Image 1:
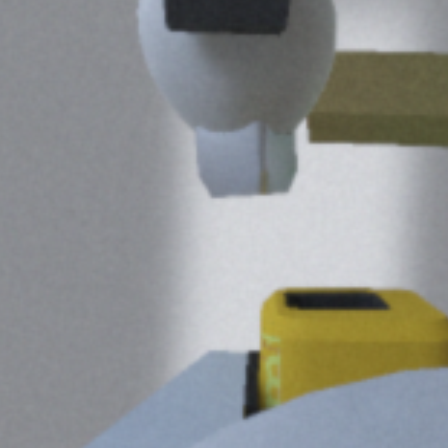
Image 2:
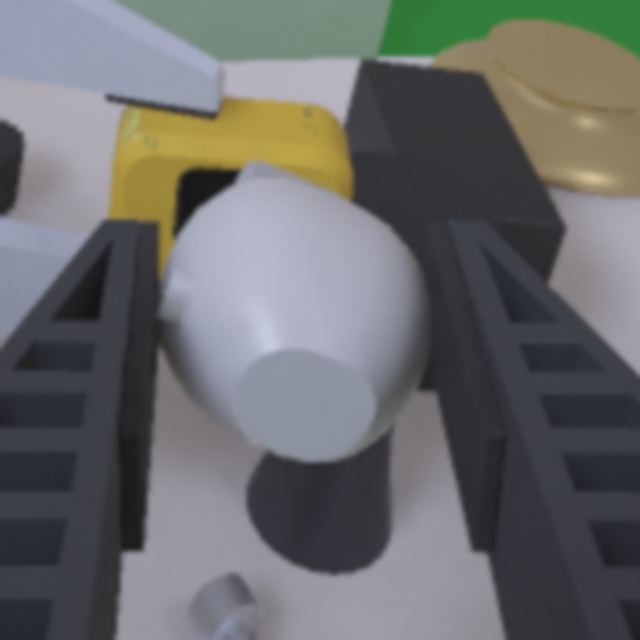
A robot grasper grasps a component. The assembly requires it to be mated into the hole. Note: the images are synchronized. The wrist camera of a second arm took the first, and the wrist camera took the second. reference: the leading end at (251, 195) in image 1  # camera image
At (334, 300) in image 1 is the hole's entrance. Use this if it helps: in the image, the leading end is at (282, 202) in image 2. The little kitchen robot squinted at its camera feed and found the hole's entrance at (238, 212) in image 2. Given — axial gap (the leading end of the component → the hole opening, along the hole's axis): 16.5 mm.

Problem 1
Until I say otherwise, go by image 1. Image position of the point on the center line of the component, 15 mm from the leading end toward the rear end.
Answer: (245, 101)

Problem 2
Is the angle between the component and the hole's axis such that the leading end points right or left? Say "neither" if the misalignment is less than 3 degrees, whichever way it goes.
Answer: right

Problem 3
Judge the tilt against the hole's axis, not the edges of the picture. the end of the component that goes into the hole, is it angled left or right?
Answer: right

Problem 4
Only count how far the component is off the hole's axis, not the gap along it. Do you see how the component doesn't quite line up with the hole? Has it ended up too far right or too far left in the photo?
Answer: It's ended up too far left.

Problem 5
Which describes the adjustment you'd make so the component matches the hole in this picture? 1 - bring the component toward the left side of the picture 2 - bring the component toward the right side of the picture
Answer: 2

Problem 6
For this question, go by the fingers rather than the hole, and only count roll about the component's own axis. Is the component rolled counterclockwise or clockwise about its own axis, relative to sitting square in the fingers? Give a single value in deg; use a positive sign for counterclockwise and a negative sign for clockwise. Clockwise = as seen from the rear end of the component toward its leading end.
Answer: -25

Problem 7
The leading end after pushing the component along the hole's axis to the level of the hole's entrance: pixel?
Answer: (250, 295)

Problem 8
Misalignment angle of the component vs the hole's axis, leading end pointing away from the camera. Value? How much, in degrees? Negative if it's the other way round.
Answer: 0

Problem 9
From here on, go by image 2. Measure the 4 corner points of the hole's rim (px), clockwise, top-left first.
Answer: (183, 169), (302, 178), (292, 253), (176, 244)

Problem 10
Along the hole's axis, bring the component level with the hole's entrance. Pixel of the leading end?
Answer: (277, 141)

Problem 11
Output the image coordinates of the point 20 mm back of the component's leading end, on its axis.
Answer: (290, 282)

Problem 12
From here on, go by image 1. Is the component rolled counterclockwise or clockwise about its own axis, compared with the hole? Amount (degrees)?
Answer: 20 degrees clockwise

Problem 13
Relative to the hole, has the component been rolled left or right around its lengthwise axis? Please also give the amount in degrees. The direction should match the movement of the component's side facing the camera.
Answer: 20 degrees left

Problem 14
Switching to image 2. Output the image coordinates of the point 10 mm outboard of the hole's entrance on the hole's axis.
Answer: (239, 250)

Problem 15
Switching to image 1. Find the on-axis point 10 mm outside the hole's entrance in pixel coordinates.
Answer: (335, 238)

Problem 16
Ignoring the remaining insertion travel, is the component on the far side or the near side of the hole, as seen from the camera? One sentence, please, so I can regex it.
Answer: It is on the far side.

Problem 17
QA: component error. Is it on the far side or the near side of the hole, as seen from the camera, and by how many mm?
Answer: Far side, 4.4 mm
